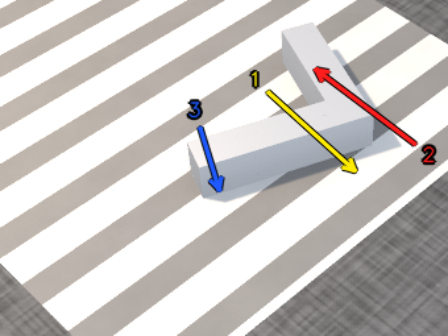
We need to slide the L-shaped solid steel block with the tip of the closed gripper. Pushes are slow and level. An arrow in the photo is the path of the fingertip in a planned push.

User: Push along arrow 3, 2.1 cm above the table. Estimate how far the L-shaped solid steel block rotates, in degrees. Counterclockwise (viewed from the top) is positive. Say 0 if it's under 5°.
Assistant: 26
